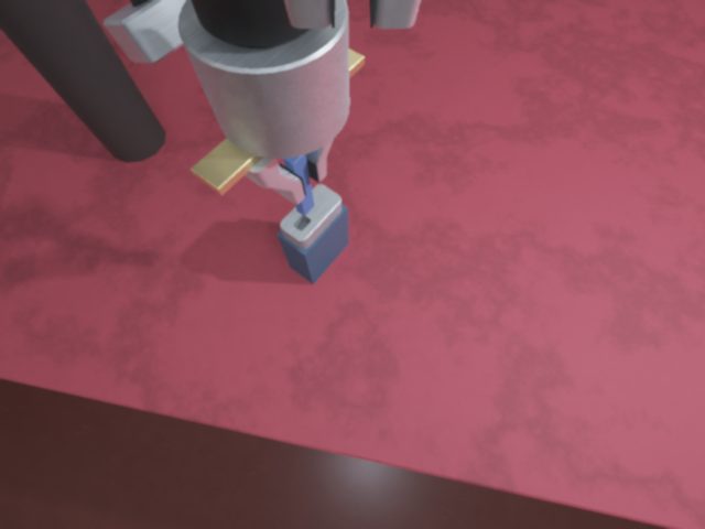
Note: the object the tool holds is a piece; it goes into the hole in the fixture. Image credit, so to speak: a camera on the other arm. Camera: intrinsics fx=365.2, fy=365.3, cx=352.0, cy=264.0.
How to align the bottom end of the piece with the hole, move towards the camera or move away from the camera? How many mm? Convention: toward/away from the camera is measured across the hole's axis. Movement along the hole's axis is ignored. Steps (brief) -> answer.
Tip at x=305, y=208, hole at x=302, y=222
Gap along the axis ≈ 32.0 mm
Pushed straight in, it lands at x=310, y=228
Its miss has a component of 7.4 px towards the camera
Scale that way ≈ 1.01 px/mm
Offset = 7.4 / 1.01 = 7.3 mm
Answer: away, 7.3 mm
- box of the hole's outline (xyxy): [292, 214, 312, 231]
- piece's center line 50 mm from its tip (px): x=296, y=166
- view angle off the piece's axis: 33°
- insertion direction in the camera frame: [0.00, 0.40, 0.92]
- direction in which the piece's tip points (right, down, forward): [0.00, 0.40, 0.92]
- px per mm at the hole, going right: 1.2
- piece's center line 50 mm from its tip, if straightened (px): x=296, y=166
